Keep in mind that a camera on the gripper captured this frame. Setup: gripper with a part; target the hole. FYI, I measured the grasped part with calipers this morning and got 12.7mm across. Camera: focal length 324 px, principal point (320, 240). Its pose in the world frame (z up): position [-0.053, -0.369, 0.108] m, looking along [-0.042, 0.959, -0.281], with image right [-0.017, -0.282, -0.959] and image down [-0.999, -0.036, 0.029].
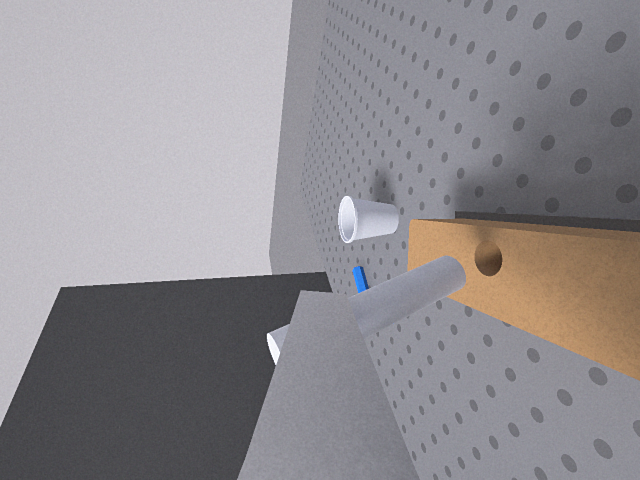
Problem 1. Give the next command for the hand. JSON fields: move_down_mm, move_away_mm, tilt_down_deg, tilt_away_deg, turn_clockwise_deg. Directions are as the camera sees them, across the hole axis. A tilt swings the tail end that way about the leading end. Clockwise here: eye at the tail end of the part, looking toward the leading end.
{"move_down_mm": -4.4, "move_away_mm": 5.3, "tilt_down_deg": -16, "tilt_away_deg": 7, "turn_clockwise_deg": 0}
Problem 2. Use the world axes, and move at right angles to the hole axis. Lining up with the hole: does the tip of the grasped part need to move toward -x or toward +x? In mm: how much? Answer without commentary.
+x, 3.6 mm
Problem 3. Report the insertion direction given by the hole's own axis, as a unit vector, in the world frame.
[0.00, 0.00, -1.00]
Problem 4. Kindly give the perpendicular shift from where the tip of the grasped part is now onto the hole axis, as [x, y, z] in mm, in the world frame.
[3.6, 5.9, 0.0]
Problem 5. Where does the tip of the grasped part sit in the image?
(450, 272)
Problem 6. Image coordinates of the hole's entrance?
(487, 258)
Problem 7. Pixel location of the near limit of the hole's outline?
(502, 257)
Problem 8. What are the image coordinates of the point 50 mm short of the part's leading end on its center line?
(328, 331)
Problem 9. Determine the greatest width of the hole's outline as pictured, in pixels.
36 px
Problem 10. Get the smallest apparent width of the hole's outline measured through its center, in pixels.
28 px
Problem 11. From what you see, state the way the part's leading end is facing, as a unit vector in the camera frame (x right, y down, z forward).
[0.86, -0.29, 0.41]
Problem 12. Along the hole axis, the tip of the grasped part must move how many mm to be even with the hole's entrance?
21.5 mm
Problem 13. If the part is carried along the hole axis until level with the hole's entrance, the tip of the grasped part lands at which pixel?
(500, 269)
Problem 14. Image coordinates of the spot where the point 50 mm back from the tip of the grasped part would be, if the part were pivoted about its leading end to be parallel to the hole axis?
(312, 282)
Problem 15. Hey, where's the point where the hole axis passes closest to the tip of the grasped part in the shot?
(439, 260)
